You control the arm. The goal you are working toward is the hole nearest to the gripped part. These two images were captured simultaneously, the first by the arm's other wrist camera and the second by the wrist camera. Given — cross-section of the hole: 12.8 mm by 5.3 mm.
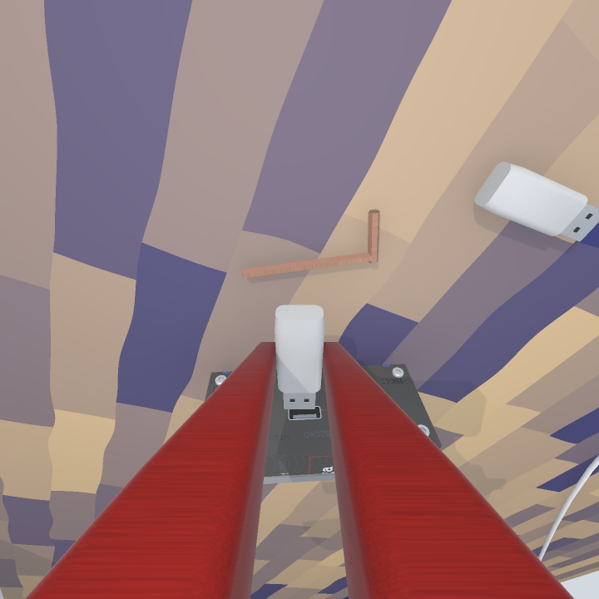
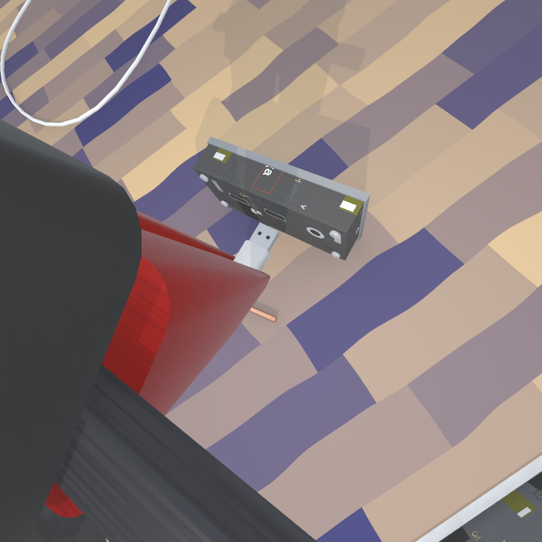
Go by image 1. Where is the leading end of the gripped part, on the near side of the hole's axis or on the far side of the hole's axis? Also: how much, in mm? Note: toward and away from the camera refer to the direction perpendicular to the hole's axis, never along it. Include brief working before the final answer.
Image 1: tip at [299, 404], hole at [304, 412]
Image 2: tip at [269, 228], hole at [275, 215]
Let g be the gap along the axis, d the offset away from image 1's camera, and s the offset to the right in image 1
s ≈ -2.1 mm
In image 1 it looks 3.1 mm out along the axis: 0.55 g + 0.83 d + 0.01 s = 3.1
In image 2 it looks 7.3 mm out along the axis: 0.95 g + 0.28 d + 0.11 s = 7.3
Solving: g = 8.5 mm, d = -1.9 mm
So: 1.9 mm to the near side
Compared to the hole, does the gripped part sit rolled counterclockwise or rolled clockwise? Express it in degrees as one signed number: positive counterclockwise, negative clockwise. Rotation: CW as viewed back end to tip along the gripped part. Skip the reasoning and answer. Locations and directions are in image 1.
-3
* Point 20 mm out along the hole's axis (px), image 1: [305, 381]
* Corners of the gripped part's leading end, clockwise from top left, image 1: [284, 399], [314, 399], [315, 409], [283, 409]
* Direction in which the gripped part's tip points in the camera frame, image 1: [0.00, 0.81, 0.58]
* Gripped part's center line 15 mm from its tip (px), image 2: [255, 251]
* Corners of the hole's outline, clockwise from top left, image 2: [264, 208], [283, 217], [285, 221], [266, 213]
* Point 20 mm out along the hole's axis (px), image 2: [256, 245]
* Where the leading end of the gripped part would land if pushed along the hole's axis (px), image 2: [277, 215]
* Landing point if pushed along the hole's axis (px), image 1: [299, 417]
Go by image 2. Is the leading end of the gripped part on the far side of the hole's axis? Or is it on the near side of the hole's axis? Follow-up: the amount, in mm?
2.5 mm to the near side
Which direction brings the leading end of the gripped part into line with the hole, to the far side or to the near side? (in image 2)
Far side
